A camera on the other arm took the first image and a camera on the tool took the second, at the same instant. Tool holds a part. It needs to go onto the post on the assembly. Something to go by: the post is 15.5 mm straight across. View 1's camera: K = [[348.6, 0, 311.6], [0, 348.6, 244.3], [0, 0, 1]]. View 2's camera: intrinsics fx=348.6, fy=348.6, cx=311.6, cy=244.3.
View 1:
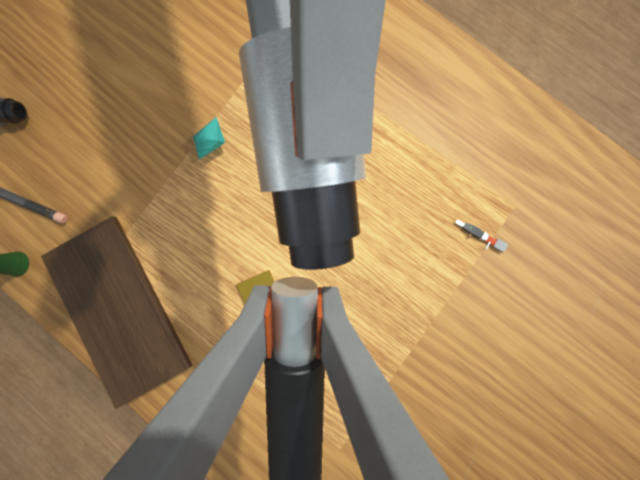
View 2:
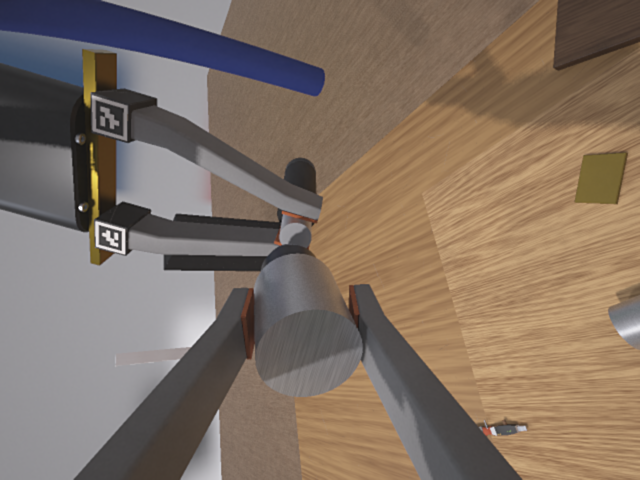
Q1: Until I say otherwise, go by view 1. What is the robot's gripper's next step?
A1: Swing the part's tail end 8° right and 7° to the near side, pivoting on its leading end. Shift the part 9.2 mm left and 0.7 mm to the far side. Then guide it straight on.
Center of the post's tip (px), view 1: (294,286)
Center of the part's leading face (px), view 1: (322,260)
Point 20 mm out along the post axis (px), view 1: (294,229)
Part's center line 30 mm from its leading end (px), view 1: (310,166)
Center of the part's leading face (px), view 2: (288,264)
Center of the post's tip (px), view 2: (295,237)
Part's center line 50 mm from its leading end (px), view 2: (303,328)
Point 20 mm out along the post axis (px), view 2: (294,259)
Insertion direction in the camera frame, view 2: [-0.01, -0.49, 0.87]
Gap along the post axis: 9.8 mm
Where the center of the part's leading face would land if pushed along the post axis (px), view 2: (289,253)
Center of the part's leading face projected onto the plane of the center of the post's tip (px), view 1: (321,287)
